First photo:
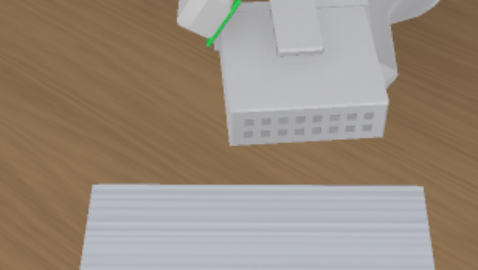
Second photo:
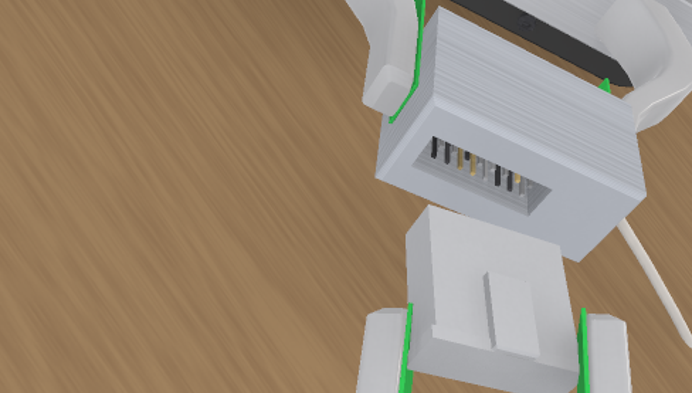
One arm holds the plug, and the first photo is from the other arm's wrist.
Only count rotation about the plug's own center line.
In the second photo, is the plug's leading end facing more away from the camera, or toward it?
away
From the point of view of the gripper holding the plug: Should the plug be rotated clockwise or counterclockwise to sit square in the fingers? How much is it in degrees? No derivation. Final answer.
counterclockwise, 30°
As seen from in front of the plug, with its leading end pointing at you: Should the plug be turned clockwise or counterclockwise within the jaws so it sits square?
clockwise
